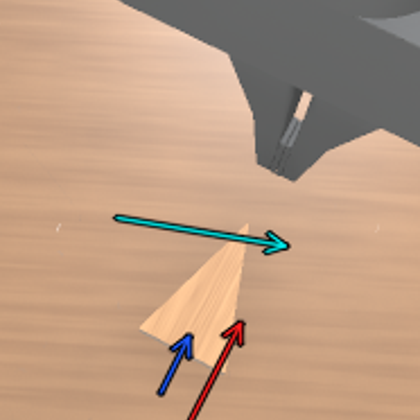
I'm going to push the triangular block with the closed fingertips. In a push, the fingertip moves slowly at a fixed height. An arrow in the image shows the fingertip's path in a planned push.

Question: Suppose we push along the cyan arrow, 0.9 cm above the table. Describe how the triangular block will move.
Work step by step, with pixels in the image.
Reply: The push goes from [116, 217] to [285, 245].
In the image, it goes mostly right.
The center of mass is at [203, 309].
The push's line passes above the center of mass.
Pushing right, above the center of mass, turns it clockwise.
Answer: It slides, and turns clockwise by about 30° (seen from above).
